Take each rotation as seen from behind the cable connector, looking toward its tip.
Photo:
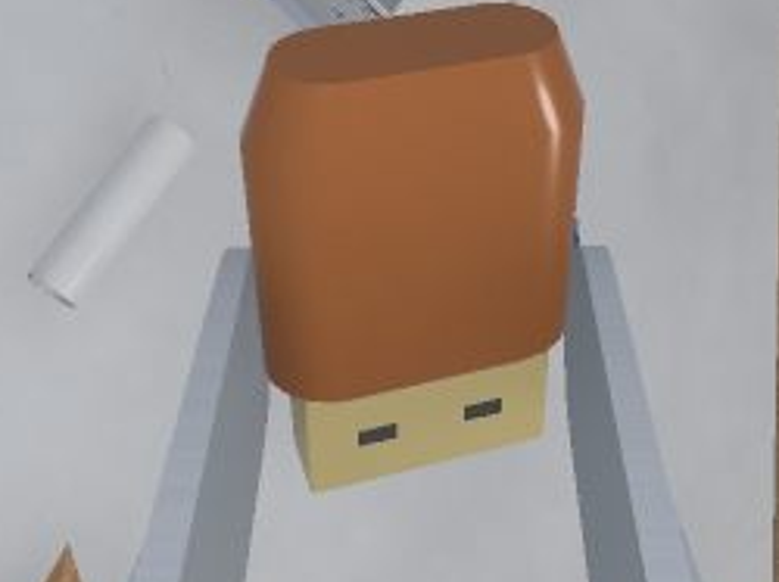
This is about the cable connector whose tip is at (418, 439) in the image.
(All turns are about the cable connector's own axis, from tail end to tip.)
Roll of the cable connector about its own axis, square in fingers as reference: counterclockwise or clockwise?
Counterclockwise
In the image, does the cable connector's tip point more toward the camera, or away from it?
Away
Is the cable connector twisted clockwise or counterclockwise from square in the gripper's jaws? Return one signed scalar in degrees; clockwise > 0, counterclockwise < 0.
-18
